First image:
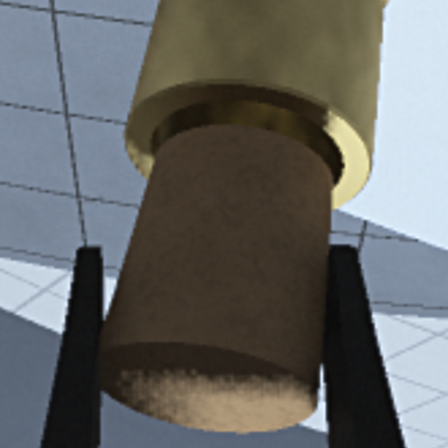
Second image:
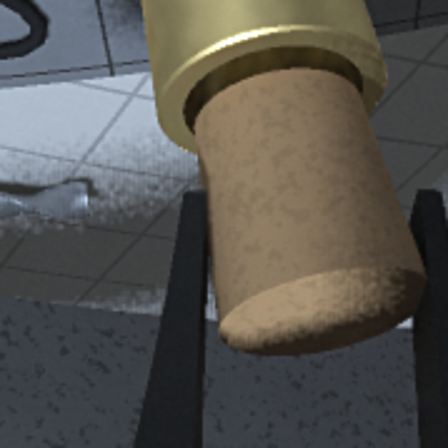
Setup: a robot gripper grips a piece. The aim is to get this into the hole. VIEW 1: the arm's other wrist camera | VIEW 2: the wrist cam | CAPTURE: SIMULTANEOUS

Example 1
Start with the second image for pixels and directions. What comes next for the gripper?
It's lined up and straight, so guide it straight in.
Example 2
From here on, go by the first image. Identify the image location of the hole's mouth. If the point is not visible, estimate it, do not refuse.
(246, 159)
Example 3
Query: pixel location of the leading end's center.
(242, 178)
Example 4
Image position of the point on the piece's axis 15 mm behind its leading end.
(221, 294)
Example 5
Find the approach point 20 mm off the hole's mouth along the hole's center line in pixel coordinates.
(218, 314)
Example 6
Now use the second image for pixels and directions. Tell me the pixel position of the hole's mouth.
(274, 102)
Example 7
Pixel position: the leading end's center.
(278, 119)
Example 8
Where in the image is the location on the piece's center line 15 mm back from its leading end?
(304, 226)
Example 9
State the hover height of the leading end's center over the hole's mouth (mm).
2.6 mm
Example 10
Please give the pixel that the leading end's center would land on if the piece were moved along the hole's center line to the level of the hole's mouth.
(274, 102)
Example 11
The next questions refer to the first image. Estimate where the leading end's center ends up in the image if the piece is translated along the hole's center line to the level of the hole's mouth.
(246, 159)
